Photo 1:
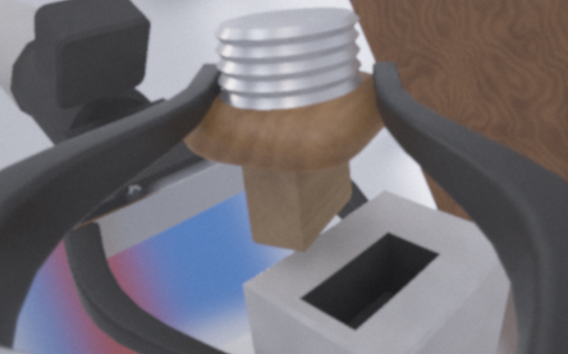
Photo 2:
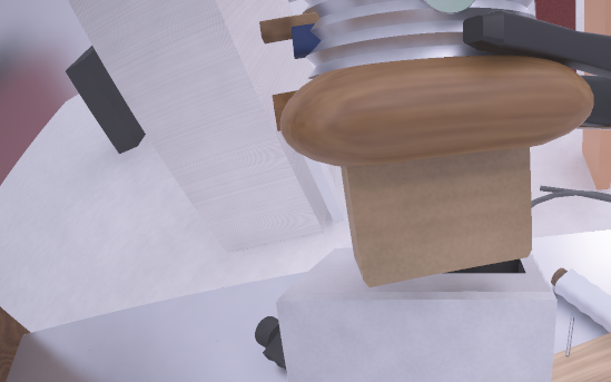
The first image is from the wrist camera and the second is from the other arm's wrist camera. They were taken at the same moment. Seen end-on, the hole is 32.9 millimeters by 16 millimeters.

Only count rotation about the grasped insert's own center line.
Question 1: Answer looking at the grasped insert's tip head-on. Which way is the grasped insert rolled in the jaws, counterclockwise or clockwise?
Counterclockwise

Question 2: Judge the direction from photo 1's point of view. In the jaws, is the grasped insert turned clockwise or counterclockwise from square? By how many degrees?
Clockwise, 21°

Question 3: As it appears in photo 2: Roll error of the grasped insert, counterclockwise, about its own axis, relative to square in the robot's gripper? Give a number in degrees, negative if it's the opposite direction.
-21

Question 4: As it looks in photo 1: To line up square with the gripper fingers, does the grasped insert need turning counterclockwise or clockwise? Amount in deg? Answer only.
Counterclockwise, 21°
